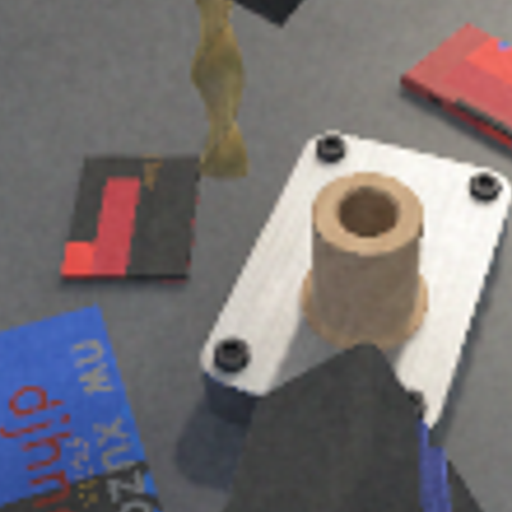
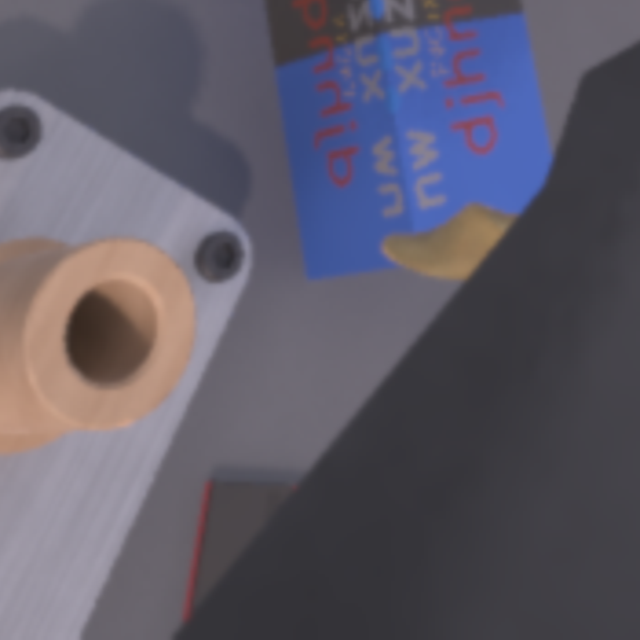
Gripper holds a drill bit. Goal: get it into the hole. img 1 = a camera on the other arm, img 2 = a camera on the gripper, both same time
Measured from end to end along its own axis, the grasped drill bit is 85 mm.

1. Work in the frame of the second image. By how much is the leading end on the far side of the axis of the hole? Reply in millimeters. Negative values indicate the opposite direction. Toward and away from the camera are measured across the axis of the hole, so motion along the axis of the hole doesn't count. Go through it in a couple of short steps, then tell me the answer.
The second image: leading end at (409, 250), hole at (115, 330)
The first image: leading end at (223, 171), hole at (367, 211)
Let g be the gap along the axis, d the offset away from the second image's camera, and s the offset downward in the second image
s ≈ -3.7 mm
In the second image it looks 30.1 mm out along the axis: 0.44 g + 0.9 d + 0.02 s = 30.1
In the first image it looks 5.3 mm out along the axis: 0.67 g - 0.21 d + 0.71 s = 5.3
Solving: g = 19.4 mm, d = 24.1 mm
Answer: +24.1
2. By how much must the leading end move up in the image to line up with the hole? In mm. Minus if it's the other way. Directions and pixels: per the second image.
-3.7
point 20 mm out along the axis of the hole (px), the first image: (370, 126)
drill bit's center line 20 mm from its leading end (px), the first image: (216, 73)
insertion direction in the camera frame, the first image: [-0.01, 0.74, 0.67]
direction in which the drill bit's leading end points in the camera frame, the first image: [-0.01, 0.74, 0.67]
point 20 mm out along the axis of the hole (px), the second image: (213, 317)
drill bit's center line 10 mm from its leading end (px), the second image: (466, 241)
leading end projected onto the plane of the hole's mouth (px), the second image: (310, 266)
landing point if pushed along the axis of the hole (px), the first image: (229, 254)
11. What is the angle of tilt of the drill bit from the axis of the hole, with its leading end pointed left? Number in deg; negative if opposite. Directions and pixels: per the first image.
0
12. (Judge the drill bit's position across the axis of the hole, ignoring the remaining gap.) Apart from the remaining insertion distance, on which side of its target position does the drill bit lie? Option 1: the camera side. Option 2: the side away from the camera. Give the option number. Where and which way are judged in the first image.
1
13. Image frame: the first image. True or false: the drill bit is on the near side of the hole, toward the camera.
True
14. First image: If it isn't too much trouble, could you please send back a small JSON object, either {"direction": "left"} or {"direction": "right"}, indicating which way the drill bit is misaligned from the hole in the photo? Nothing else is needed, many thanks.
{"direction": "left"}
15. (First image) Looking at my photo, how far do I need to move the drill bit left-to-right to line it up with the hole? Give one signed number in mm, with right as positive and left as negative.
+22.8 mm
